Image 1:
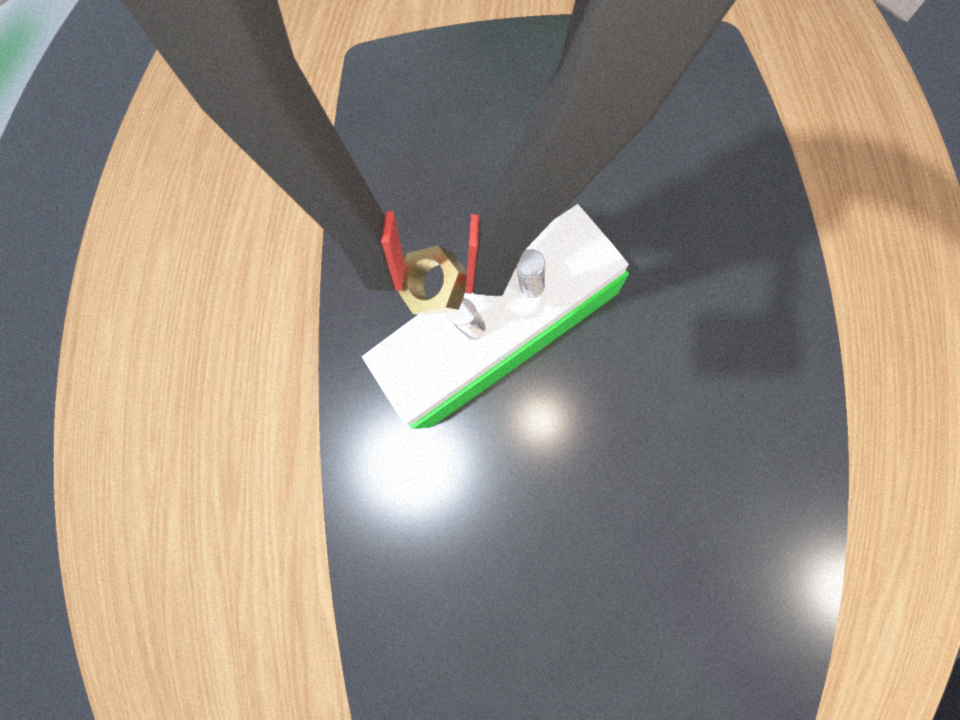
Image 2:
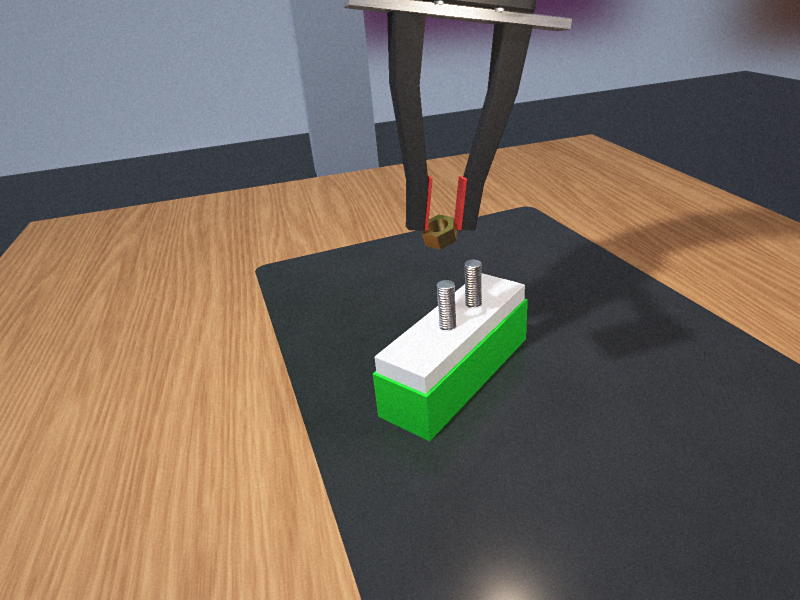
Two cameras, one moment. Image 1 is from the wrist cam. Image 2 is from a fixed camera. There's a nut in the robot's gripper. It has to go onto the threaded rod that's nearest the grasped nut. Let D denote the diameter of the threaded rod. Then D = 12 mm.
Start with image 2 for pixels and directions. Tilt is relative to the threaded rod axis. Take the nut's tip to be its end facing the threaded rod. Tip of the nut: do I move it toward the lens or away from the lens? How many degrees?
Toward the lens, 13°
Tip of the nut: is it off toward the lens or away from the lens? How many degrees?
Away from the lens, 13°
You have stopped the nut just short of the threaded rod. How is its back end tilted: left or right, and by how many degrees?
Left, 11°
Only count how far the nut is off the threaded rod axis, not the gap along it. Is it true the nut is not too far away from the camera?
No
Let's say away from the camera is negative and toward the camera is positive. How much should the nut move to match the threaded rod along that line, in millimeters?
+1.0 mm
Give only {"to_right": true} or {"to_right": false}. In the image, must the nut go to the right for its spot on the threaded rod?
{"to_right": true}
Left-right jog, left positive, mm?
-1.3 mm
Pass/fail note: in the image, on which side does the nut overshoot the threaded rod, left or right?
Left
